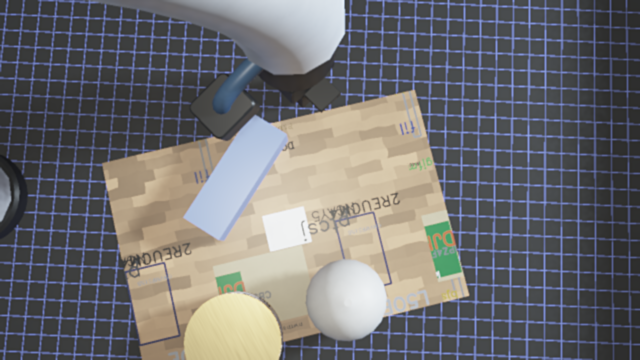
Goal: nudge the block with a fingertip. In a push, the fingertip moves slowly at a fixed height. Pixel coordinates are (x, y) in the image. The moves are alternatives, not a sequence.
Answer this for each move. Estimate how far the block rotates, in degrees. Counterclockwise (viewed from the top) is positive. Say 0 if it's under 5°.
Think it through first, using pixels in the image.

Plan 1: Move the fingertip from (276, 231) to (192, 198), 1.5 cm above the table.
Center of mass: (237, 177)
Looking along the push, its line passes 3.3 cm left of the center of mass.
Pushing on the left turns it clockwise.
Answer: -45

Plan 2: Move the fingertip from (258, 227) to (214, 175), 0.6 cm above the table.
Center of mass: (237, 177)
Looking along the push, its line passes 1.6 cm left of the center of mass.
Pushing on the left turns it clockwise.
Answer: -46

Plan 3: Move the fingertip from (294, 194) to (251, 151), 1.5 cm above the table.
Center of mass: (237, 177)
Looking along the push, its line passes 2.6 cm right of the center of mass.
Pushing on the right turns it counterclockwise.
Answer: 31

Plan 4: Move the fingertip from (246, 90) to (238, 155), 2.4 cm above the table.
Center of mass: (237, 177)
The line of the push goes through the center of mass.
The fingertip meets that side 64° from head-on, so it slides along it, and the force ends up left of the center of mass.
That turns it clockwise.
Answer: -20

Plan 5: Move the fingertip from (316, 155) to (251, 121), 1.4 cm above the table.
Center of mass: (237, 177)
Looking along the push, its line passes 5.4 cm right of the center of mass.
Pushing on the right turns it counterclockwise.
Answer: 35
